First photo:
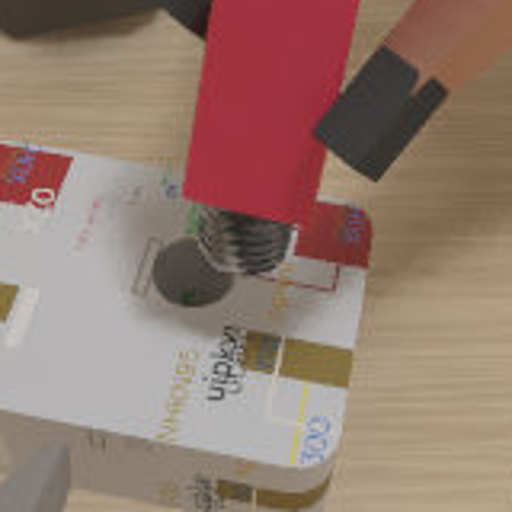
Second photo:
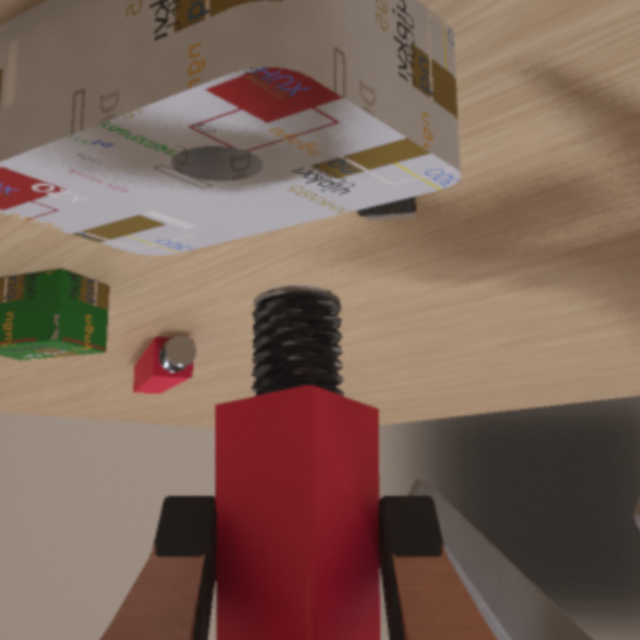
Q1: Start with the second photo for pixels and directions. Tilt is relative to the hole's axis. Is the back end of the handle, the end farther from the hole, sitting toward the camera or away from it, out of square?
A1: Toward the camera
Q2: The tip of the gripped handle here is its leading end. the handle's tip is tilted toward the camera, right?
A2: no
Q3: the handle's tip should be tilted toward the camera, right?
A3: yes
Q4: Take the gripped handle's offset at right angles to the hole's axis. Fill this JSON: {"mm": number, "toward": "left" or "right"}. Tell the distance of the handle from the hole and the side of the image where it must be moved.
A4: {"mm": 14.5, "toward": "left"}
